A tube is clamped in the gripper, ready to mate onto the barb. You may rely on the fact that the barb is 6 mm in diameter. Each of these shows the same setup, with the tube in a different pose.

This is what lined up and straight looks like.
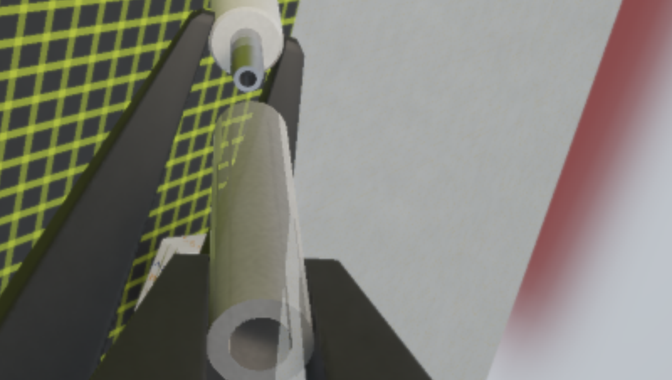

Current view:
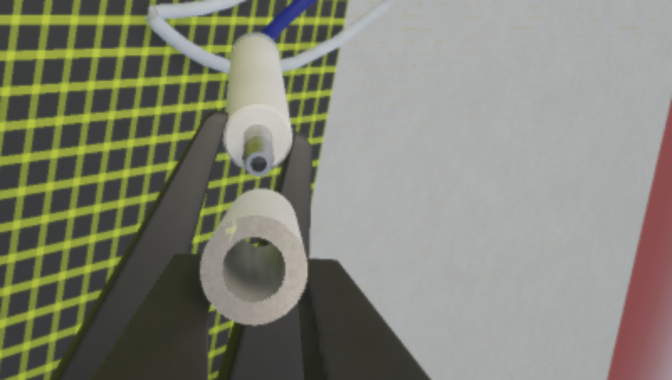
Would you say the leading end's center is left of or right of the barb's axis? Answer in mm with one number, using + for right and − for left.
0
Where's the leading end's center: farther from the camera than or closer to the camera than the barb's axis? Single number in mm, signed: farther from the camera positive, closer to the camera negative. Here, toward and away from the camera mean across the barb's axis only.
0
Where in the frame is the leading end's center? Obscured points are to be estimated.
(260,224)
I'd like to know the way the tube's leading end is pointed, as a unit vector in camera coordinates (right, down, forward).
[-0.04, 0.12, 0.99]
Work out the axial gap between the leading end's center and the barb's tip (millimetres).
30 mm

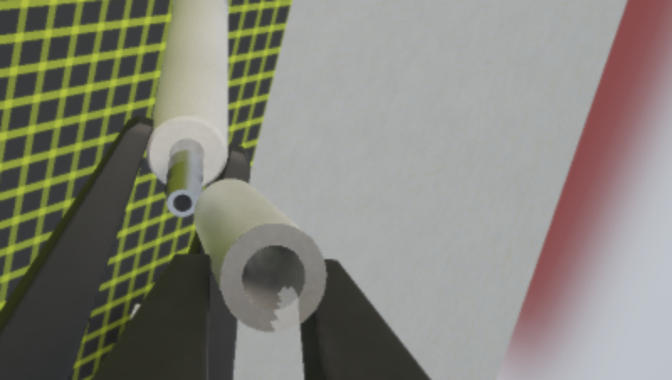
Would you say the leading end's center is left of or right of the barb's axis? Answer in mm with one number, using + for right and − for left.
7
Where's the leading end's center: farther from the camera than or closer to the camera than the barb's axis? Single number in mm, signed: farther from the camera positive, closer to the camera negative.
-1
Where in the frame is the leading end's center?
(229,214)
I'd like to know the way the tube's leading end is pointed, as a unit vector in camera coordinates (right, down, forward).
[-0.18, 0.07, 0.98]
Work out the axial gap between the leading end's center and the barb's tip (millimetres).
5 mm

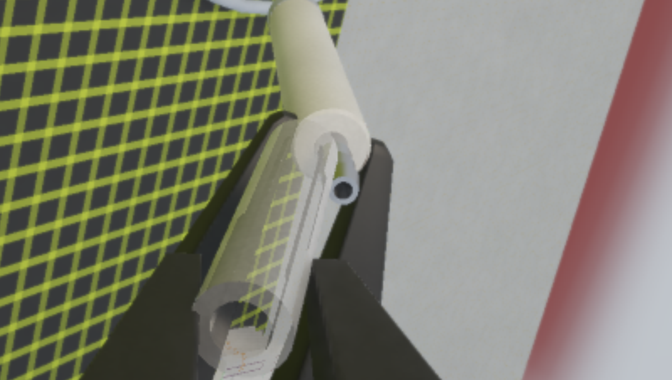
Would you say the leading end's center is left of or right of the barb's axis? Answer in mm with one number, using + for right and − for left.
-5
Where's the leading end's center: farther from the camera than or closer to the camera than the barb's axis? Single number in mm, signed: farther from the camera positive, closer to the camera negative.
-9
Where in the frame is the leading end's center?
(302,152)
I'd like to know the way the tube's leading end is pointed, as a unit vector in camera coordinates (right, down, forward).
[0.12, -0.24, 0.96]
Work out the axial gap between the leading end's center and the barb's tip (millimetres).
3 mm

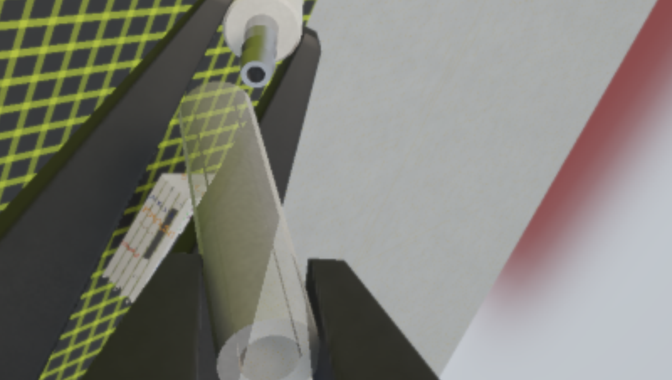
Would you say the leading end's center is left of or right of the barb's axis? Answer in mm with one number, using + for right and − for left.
-5
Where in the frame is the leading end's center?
(215,112)
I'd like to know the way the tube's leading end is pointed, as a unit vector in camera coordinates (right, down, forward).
[-0.21, -0.44, 0.88]
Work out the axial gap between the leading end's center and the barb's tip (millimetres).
13 mm

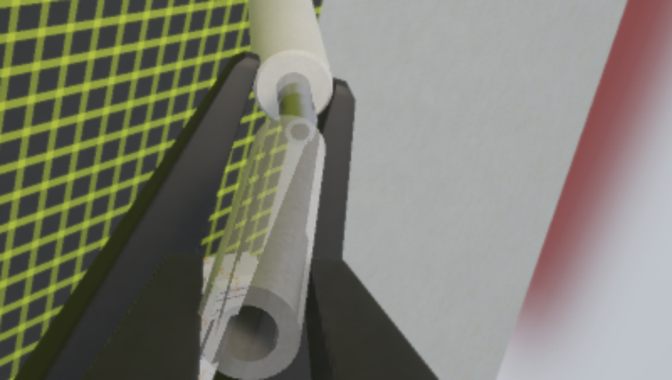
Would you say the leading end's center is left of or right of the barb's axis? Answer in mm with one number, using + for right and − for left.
-2
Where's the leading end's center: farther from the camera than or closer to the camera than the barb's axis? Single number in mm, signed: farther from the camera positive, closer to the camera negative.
-1
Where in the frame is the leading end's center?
(289,148)
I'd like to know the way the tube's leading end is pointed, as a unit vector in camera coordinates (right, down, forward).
[0.06, -0.26, 0.96]
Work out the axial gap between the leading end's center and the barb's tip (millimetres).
7 mm

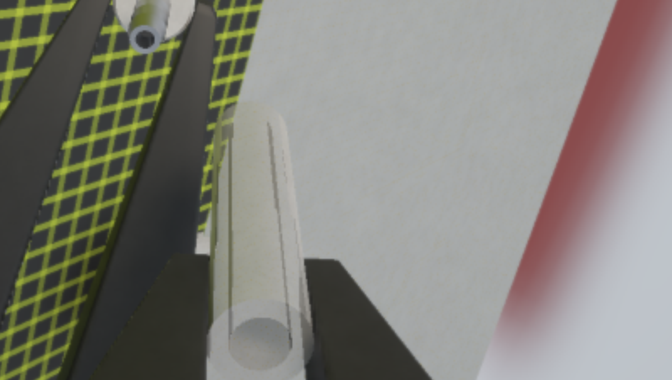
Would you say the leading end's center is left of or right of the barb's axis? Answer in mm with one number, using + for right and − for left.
17
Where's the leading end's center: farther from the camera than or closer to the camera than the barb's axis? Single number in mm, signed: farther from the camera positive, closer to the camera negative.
9
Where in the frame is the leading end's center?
(250,133)
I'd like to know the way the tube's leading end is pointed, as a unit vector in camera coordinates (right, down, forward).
[-0.08, -0.33, 0.94]
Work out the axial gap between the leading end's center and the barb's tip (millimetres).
12 mm

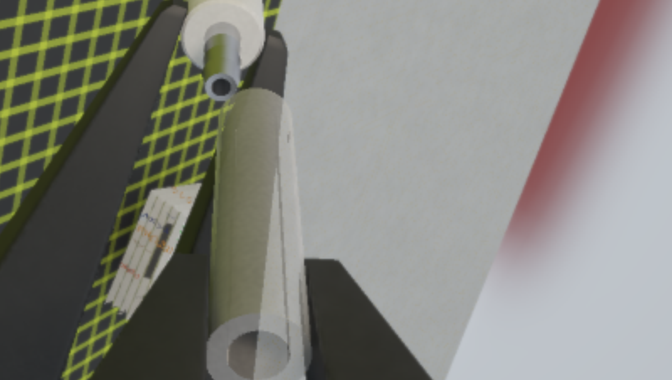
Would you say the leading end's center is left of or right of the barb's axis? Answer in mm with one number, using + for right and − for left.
5
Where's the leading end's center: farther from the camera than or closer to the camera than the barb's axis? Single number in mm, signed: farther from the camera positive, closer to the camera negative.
3
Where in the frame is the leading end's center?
(255,119)
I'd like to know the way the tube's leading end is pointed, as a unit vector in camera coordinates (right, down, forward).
[-0.06, -0.40, 0.91]
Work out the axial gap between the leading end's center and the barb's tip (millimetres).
4 mm
